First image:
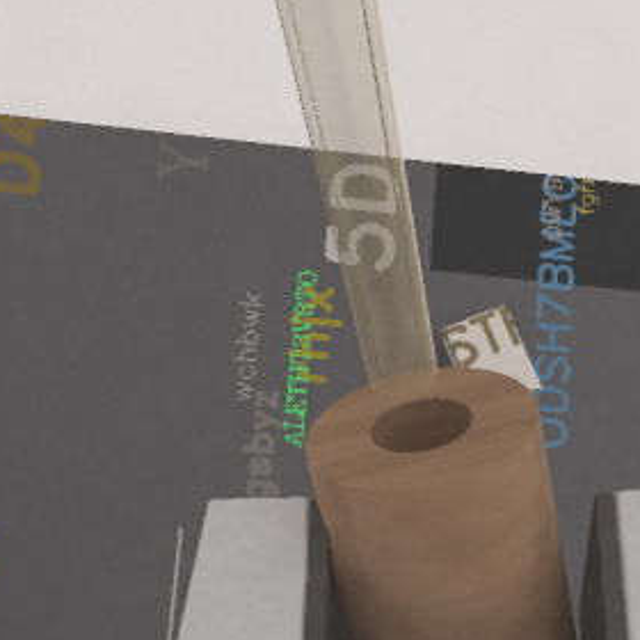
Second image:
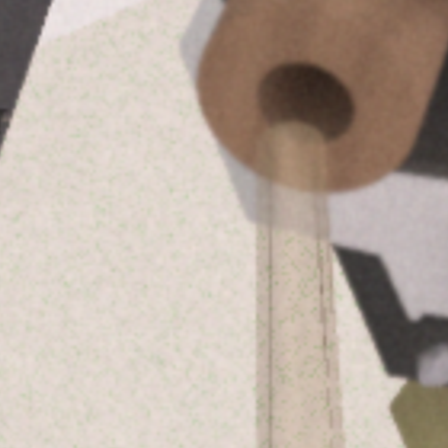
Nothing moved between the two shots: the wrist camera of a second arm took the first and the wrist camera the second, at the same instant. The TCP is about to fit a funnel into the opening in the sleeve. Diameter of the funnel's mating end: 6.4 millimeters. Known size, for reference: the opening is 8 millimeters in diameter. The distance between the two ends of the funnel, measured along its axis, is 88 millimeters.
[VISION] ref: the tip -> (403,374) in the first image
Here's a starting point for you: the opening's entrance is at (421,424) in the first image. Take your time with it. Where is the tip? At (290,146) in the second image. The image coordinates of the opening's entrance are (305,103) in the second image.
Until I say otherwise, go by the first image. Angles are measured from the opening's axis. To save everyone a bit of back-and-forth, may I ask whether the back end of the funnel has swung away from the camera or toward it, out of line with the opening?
Toward

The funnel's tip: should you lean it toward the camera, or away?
toward
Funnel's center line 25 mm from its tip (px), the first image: (346,99)
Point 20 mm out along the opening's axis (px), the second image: (236,271)
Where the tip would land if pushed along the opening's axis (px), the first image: (414,427)
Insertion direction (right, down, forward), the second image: [0.26, -0.73, 0.63]
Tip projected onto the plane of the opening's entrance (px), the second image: (305,110)
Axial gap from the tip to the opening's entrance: 5 mm

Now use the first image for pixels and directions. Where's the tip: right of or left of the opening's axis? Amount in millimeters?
Left, 1 mm
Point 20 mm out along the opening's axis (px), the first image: (372,182)
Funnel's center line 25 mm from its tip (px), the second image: (299,397)
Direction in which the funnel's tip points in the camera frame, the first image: [0.14, 0.77, 0.62]
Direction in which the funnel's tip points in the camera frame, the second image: [-0.01, -0.81, 0.58]

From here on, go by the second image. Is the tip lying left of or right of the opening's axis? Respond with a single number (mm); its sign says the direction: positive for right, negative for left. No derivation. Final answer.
0
